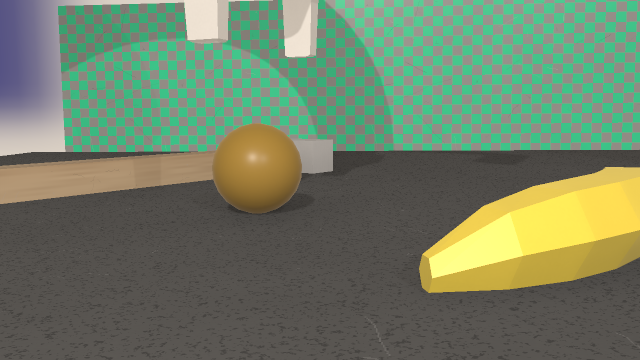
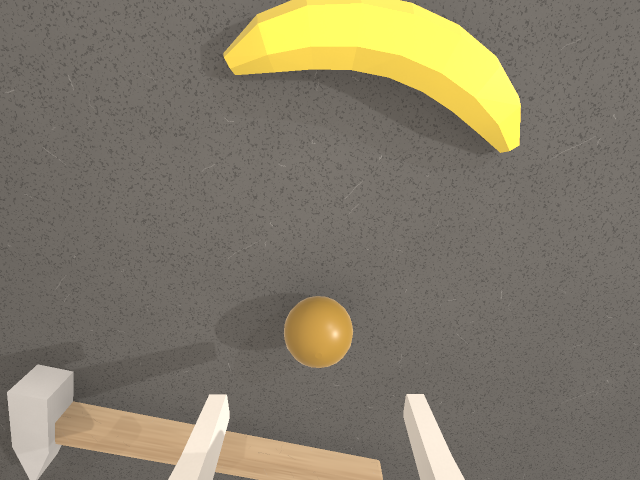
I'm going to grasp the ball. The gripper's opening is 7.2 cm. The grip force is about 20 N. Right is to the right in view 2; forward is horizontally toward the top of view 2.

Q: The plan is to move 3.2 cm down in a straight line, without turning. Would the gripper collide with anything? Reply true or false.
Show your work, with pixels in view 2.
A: Path of the gripper's tip: (316, 404) to (316, 350)
Height above the table: 6.8 cm to 3.7 cm
Nothing is in the way.
Answer: false
